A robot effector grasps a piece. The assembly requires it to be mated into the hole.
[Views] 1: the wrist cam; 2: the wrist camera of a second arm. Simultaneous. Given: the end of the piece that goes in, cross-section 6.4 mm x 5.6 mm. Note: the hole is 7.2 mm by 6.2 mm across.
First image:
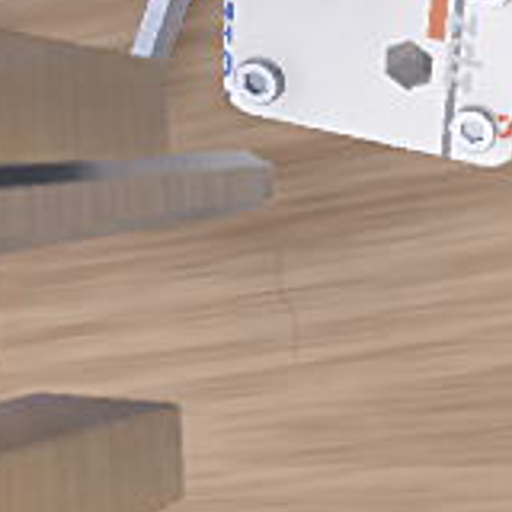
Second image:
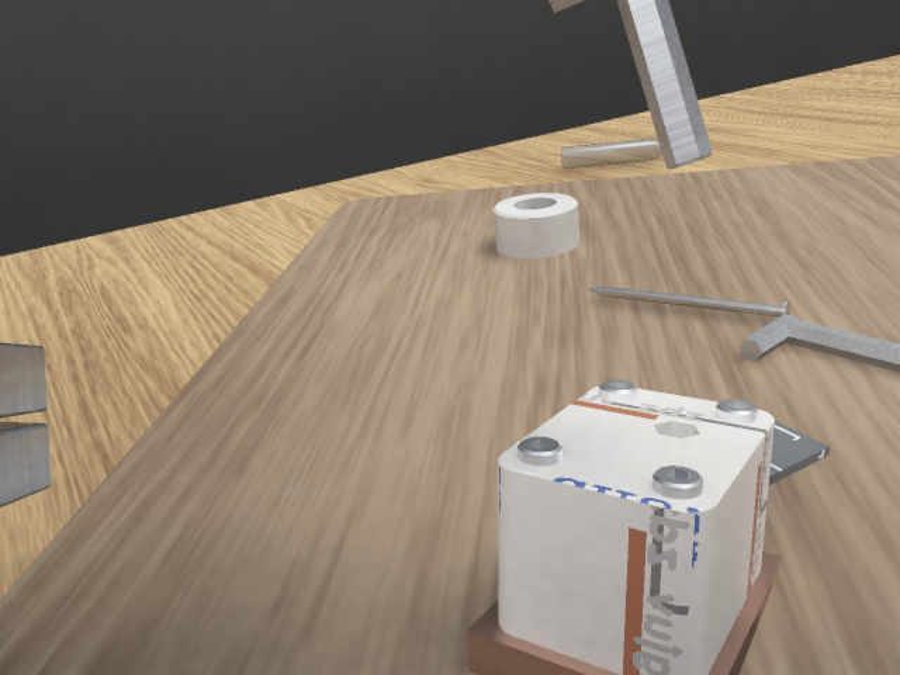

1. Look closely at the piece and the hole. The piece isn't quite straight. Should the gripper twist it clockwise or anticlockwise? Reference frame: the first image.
clockwise
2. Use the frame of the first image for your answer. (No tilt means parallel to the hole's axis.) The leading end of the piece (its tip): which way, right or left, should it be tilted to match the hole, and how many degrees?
Right, 3°
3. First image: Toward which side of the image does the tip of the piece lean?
Left
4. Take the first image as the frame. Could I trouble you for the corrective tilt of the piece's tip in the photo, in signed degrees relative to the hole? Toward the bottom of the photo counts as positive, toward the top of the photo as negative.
-20°
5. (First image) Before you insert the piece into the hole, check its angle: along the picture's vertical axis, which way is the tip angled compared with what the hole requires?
Down
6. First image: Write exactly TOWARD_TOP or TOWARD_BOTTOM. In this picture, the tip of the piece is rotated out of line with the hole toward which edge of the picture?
TOWARD_BOTTOM
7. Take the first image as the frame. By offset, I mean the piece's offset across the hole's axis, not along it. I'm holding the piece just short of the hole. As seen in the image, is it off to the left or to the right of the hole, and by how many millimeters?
To the left, 1.0 mm
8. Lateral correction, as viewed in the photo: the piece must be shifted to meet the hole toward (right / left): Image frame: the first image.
Right
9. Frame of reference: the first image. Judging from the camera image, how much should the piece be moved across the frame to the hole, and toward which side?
1.0 mm toward the right
